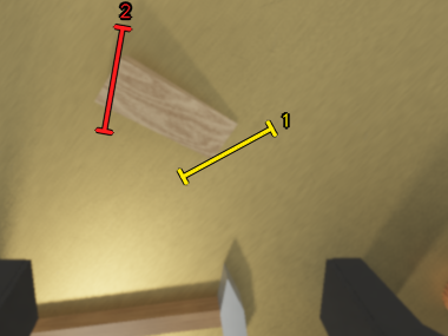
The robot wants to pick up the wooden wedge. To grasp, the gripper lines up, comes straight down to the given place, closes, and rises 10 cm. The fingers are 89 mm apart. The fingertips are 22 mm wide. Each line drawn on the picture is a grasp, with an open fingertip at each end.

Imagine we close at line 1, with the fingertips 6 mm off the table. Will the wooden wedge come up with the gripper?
No.
